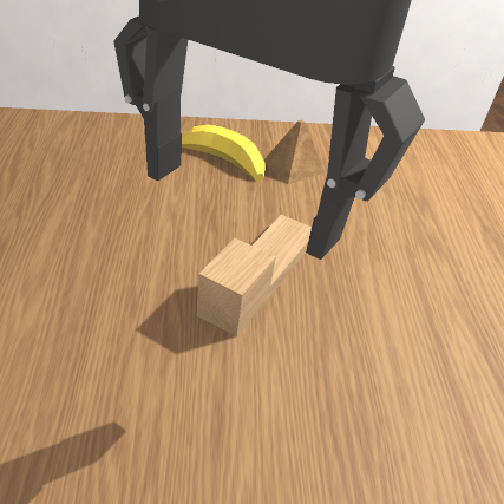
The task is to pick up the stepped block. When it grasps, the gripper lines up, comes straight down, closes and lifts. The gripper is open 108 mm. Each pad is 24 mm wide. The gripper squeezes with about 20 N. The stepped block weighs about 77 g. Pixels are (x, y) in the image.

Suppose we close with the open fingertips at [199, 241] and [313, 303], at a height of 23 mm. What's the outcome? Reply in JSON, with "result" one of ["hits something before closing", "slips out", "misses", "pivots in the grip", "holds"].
{"result": "holds"}
